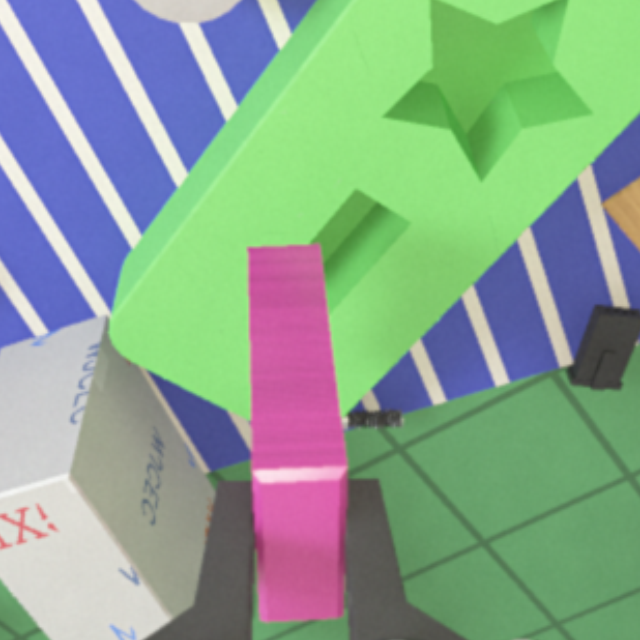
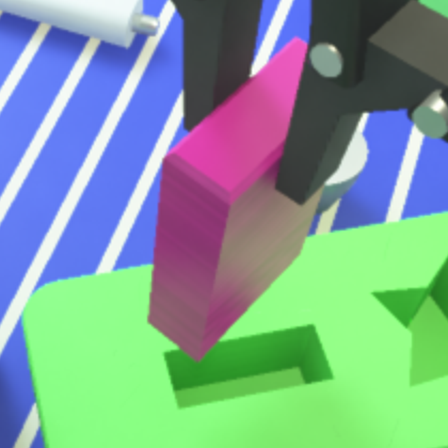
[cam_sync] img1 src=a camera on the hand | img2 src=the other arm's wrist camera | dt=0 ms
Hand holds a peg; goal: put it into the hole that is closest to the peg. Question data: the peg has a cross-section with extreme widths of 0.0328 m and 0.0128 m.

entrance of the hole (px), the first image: (332, 265)
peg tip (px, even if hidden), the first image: (284, 314)
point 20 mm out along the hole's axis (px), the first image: (336, 326)
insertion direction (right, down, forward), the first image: [-0.01, -0.56, 0.83]
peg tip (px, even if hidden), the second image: (224, 290)
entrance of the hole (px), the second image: (247, 365)
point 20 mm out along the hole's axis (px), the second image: (260, 316)
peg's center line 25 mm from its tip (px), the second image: (240, 220)
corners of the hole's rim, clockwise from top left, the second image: (162, 351), (313, 323), (334, 378), (178, 409)
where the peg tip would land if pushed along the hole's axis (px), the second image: (216, 335)
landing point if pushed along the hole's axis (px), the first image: (284, 260)
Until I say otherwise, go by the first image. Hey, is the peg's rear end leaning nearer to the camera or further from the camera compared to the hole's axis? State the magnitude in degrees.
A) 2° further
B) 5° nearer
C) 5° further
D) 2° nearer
A
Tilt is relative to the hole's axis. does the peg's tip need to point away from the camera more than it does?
yes
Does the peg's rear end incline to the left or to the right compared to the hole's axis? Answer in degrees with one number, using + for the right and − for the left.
2
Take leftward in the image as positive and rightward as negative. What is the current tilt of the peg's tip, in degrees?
2°
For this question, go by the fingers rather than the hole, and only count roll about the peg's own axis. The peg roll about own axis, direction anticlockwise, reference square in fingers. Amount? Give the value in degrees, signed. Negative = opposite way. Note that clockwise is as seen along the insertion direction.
0
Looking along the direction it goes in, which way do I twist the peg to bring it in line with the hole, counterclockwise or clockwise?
Twist it 36° clockwise.
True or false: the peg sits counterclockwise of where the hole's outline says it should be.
True.
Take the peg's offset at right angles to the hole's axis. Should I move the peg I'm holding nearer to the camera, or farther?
I should move it farther.
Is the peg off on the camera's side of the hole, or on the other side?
the camera's side
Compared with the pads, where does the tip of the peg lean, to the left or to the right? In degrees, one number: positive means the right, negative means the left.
-2
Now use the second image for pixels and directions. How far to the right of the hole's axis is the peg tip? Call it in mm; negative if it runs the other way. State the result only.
-7.8
